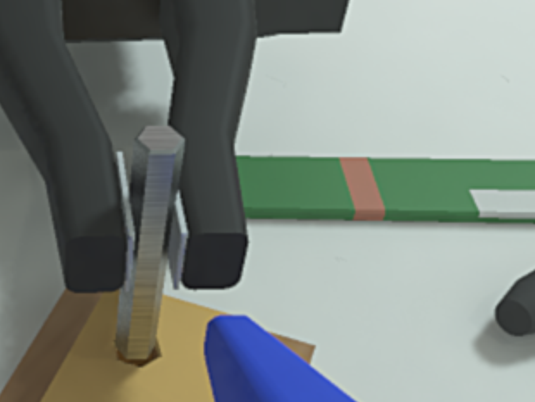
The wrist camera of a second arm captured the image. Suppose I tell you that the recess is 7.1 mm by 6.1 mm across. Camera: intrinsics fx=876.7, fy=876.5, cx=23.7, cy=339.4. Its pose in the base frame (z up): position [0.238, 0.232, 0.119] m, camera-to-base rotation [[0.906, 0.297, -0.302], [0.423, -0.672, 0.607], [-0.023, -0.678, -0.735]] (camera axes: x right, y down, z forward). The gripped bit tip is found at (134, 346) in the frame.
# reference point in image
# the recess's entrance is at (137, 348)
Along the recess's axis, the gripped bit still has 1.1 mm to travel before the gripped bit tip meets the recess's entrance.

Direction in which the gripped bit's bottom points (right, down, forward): [0.02, 0.65, 0.76]
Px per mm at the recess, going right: 6.5
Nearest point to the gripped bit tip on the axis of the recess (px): (137, 343)

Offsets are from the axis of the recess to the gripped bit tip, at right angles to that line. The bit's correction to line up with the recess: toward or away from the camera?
Away

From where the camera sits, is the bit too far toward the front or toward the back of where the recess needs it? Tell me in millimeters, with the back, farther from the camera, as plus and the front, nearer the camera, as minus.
-0.7 mm

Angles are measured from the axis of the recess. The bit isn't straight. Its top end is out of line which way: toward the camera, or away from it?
toward

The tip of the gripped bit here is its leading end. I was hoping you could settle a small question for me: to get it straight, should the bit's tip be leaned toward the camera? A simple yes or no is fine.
Yes

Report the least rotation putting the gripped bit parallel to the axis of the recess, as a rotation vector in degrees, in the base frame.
[-2, -1, 0]

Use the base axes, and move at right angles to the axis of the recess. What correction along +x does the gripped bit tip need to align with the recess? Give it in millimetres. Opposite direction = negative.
+0.2

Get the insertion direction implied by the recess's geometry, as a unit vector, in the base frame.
[0.00, 0.00, -1.00]

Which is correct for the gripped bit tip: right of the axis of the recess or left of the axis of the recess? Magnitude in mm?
0.4 mm left

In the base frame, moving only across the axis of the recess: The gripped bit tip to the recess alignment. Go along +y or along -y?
+y

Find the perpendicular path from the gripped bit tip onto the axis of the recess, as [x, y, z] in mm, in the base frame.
[0.2, 0.8, 0.0]
